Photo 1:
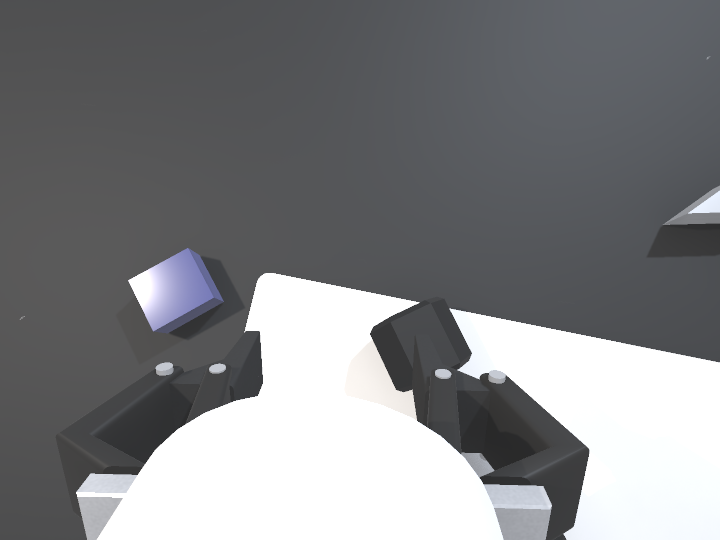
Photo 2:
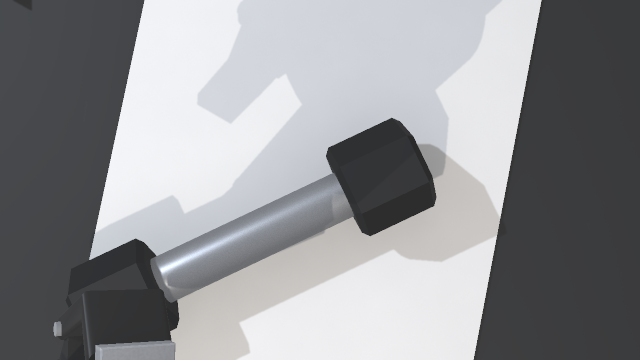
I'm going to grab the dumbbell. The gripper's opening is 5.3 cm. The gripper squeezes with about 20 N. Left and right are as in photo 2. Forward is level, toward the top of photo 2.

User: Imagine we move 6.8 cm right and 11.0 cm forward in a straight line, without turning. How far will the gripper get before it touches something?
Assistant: All the way
